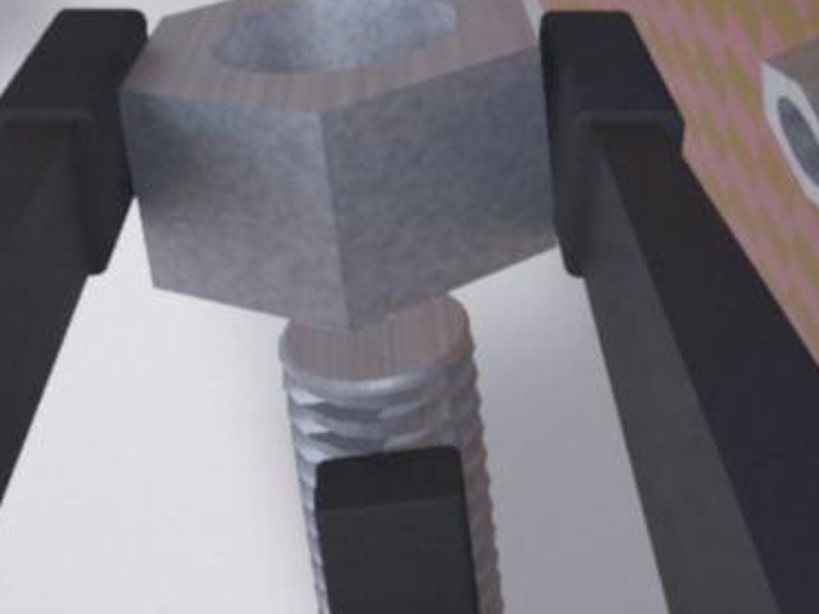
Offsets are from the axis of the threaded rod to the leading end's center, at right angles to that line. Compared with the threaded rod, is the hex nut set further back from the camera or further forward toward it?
Further forward
